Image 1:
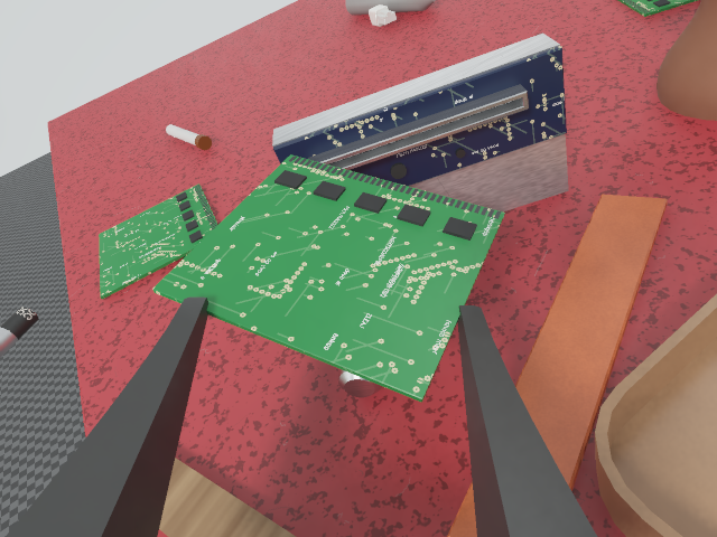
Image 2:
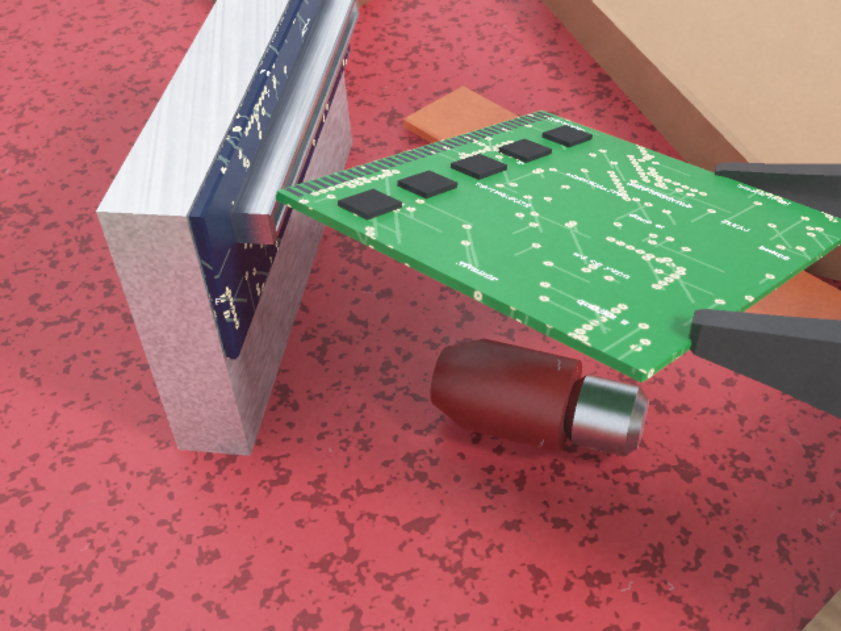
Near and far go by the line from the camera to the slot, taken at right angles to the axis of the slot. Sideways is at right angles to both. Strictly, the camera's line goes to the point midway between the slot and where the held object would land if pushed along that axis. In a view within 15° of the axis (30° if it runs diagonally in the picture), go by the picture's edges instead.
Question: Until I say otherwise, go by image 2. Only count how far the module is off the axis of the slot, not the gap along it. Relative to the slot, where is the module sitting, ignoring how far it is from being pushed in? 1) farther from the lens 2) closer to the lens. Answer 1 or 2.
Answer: 2
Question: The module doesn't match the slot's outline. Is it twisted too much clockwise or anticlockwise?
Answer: clockwise
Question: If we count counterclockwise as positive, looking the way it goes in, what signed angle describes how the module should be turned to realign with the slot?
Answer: 18°
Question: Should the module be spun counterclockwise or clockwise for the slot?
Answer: Counterclockwise
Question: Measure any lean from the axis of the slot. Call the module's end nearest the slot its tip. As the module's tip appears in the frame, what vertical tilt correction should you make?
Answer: Tip tilted down
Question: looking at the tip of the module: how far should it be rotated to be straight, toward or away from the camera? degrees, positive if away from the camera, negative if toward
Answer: -29°
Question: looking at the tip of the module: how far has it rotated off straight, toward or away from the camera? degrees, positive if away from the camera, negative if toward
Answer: +29°
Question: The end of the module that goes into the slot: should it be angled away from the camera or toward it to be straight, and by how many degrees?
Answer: Toward the camera, 29°
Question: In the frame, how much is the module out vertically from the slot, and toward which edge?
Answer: 8.3 mm, toward the bottom edge
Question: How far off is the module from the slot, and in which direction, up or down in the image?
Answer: 8.3 mm down
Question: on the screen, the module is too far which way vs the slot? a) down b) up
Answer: a
